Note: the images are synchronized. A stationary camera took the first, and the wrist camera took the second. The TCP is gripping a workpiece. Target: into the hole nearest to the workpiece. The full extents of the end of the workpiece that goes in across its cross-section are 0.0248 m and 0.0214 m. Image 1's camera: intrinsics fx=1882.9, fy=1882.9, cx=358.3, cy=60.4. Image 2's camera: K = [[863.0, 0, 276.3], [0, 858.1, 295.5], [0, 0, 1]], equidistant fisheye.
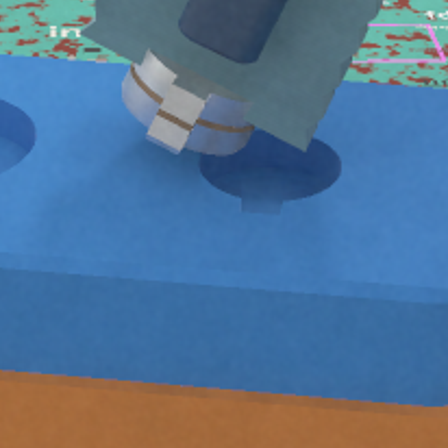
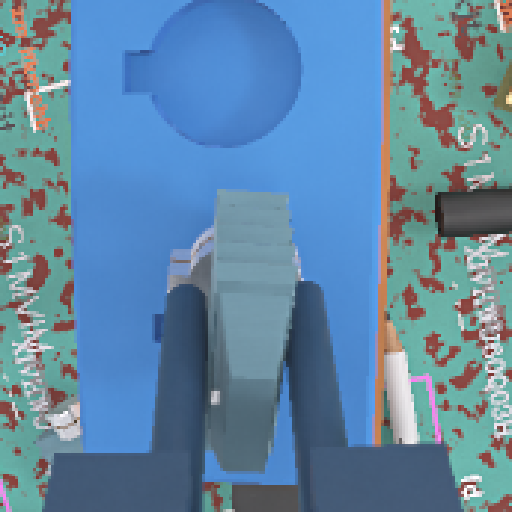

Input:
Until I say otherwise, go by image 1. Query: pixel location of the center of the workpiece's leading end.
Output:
(182, 117)

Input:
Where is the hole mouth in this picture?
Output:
(270, 164)

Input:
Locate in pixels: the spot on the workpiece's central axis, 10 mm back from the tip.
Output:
(209, 63)

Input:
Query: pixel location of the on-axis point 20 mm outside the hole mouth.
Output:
(274, 48)

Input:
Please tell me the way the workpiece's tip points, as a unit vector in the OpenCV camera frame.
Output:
[-0.44, 0.84, 0.32]

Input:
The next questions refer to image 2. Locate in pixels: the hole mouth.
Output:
(223, 330)

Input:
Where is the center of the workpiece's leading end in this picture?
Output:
(243, 263)

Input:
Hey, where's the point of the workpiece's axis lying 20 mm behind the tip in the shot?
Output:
(245, 324)

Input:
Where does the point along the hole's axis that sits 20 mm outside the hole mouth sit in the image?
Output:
(207, 355)

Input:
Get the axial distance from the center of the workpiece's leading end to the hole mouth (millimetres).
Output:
4.3

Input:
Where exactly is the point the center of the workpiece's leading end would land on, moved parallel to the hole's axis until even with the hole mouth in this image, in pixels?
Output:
(246, 260)

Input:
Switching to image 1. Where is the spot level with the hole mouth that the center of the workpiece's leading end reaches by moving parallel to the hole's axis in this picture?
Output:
(182, 142)

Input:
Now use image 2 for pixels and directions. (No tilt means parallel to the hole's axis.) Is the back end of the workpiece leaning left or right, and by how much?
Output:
Right, 7°

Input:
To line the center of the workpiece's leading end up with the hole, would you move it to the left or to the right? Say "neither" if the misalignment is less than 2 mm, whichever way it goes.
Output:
left

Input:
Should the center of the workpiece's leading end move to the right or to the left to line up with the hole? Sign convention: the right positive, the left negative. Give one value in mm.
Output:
-4.8

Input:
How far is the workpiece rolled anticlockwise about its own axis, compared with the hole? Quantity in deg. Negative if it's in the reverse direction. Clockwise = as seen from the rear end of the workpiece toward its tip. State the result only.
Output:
-6

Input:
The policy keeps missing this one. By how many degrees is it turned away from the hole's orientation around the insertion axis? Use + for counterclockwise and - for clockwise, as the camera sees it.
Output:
-6°

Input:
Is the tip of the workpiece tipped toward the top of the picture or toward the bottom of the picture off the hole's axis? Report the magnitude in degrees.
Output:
23° up

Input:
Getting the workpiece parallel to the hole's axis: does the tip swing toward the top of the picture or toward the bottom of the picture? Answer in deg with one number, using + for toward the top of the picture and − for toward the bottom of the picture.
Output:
-23

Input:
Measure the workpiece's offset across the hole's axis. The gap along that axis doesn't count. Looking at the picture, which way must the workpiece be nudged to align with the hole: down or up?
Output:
Down
